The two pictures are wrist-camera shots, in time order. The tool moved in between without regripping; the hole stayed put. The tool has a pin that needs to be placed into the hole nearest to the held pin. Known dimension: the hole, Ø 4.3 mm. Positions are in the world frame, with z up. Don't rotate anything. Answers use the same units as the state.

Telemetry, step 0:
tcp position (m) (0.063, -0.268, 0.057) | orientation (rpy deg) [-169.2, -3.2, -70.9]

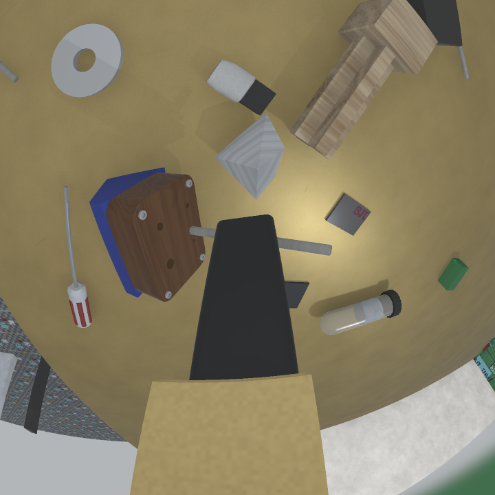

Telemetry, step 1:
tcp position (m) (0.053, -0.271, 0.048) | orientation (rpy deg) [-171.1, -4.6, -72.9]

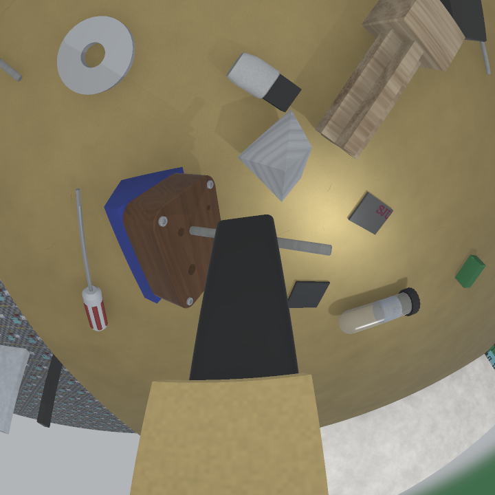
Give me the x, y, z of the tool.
(0.053, -0.271, 0.048)
